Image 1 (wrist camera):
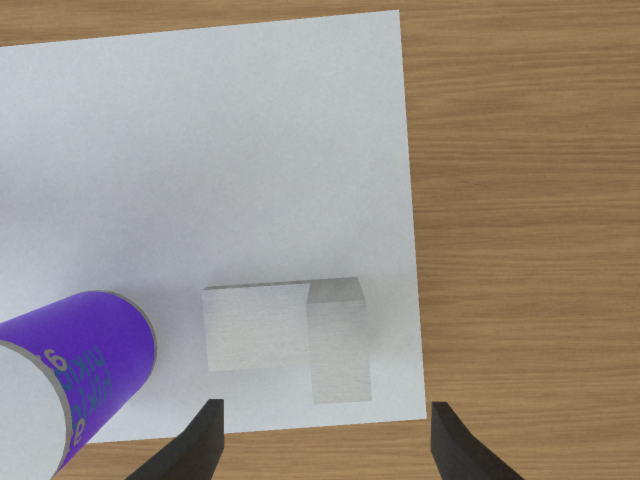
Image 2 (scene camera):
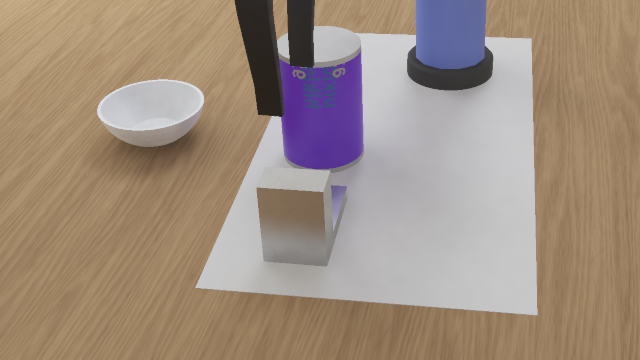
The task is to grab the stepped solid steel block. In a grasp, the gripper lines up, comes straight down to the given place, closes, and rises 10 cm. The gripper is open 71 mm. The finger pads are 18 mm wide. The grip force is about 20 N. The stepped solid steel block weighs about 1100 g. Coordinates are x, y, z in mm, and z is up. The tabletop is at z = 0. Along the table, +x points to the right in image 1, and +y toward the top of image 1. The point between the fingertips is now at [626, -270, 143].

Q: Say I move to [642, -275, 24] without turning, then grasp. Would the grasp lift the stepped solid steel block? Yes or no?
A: Yes

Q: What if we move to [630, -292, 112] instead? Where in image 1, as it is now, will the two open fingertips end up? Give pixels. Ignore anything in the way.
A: [250, 440] and [423, 442]

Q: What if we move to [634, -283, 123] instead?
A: [256, 433] and [440, 435]
